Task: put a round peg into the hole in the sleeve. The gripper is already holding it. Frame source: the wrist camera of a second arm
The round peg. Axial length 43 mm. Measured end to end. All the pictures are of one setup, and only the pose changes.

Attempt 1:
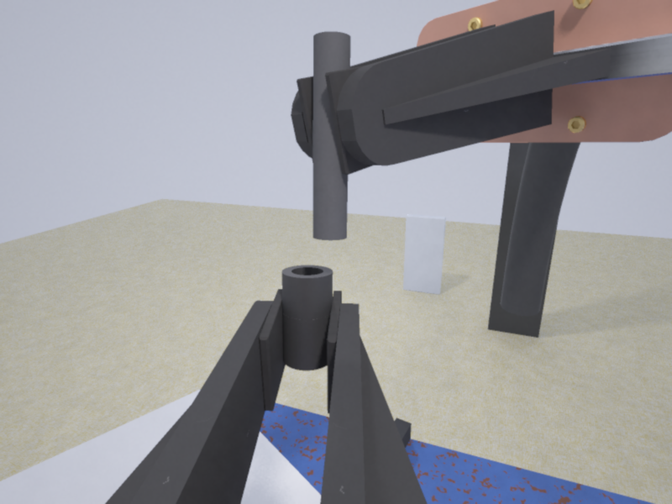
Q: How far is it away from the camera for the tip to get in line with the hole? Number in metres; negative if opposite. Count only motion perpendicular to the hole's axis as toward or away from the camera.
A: 0.0064
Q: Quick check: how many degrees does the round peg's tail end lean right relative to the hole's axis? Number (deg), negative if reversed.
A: 0
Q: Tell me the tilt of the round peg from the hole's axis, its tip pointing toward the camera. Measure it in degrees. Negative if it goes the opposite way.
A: 0

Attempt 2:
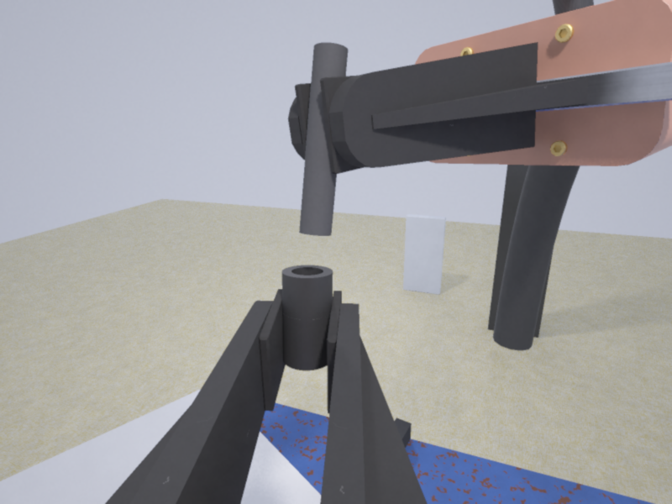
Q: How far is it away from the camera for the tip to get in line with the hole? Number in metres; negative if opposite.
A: 0.0010
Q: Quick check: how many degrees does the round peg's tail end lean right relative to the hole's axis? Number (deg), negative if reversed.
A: 5
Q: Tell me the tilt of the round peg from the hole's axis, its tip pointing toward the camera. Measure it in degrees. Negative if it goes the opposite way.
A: 3

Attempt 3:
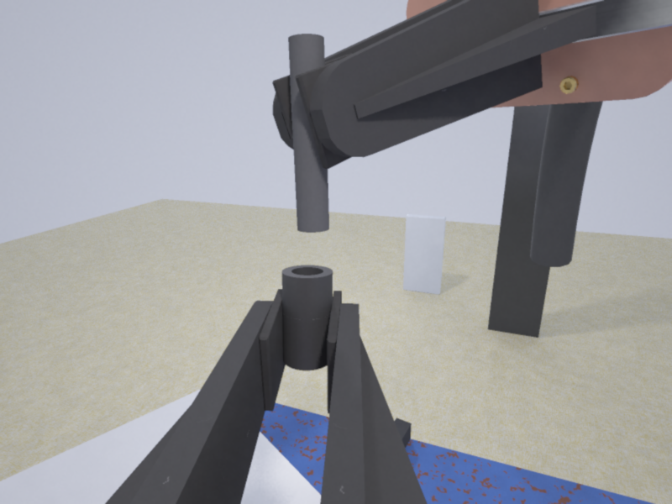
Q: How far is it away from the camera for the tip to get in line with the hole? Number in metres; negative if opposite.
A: 0.0002
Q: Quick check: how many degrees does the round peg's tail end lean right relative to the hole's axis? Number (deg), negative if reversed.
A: -2
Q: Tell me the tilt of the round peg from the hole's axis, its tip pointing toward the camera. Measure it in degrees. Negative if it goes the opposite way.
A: -3

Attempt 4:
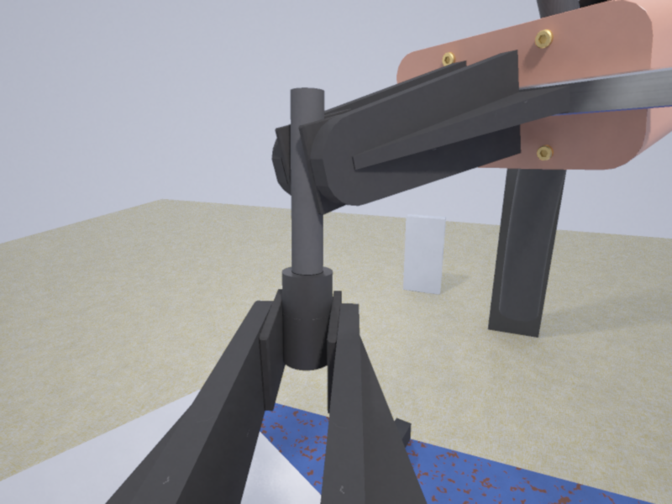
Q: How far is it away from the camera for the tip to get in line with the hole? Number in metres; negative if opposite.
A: 0.0000
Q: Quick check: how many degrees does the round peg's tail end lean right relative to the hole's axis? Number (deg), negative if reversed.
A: 0
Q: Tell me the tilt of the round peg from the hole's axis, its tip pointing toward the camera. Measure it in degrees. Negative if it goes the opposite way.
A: 0

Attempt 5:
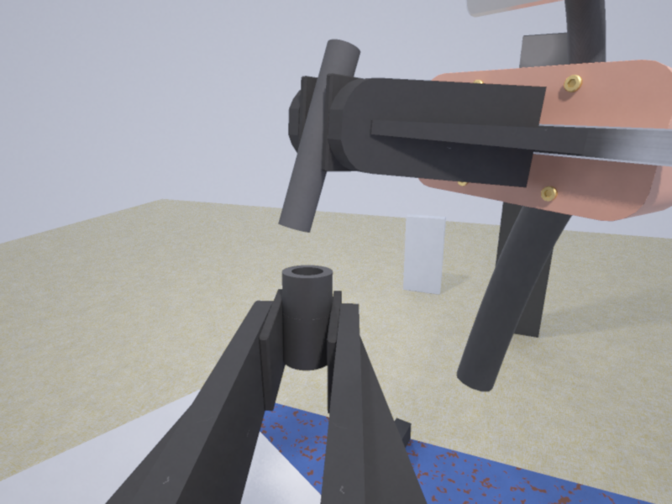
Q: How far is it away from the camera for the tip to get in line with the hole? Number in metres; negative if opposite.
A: 0.0024
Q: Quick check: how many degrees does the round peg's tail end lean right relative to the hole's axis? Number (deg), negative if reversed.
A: 16
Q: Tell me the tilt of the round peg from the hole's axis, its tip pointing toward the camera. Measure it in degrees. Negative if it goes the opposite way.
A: 4

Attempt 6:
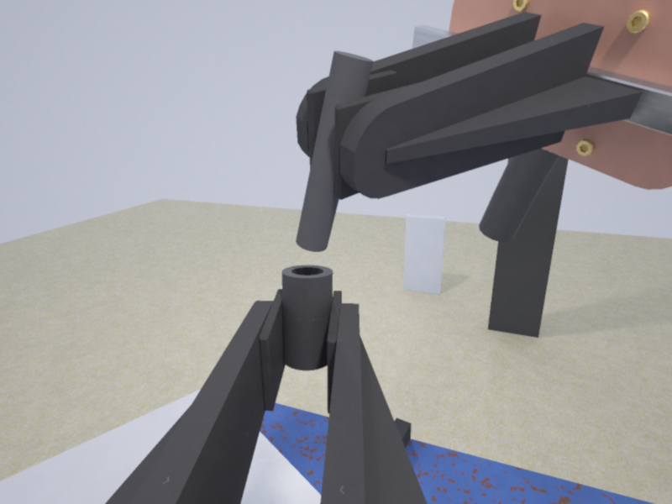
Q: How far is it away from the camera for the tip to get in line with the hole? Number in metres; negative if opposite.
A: 0.0012
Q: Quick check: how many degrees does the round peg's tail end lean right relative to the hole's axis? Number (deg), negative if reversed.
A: 11
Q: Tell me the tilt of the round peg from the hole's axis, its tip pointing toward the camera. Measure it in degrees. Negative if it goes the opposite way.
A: -19

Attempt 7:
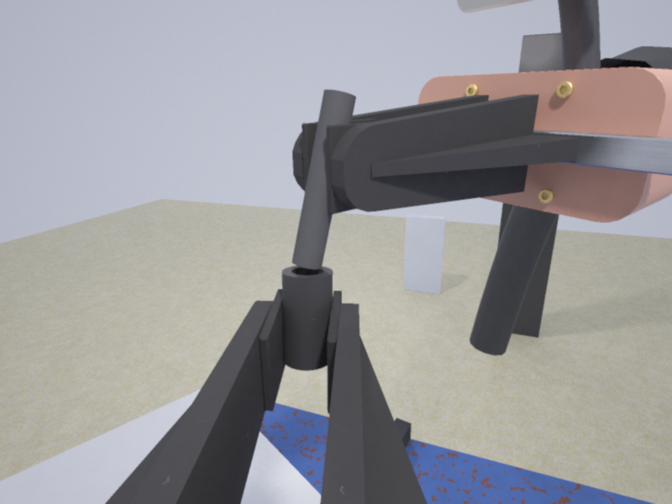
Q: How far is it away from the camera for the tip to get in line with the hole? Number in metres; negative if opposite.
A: -0.0034
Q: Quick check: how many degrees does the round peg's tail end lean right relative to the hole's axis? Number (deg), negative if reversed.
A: 11

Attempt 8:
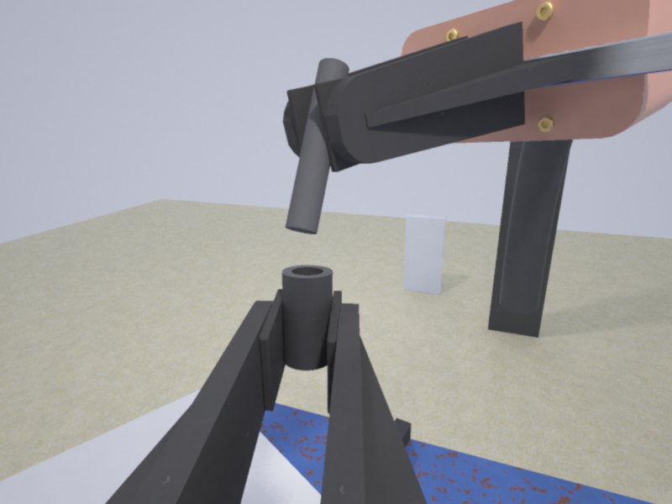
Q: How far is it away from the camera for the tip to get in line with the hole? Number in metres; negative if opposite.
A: 0.0012
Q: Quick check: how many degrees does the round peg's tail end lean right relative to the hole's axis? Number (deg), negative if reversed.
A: 11
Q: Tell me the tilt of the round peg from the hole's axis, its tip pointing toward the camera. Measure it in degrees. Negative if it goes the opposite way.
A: 17
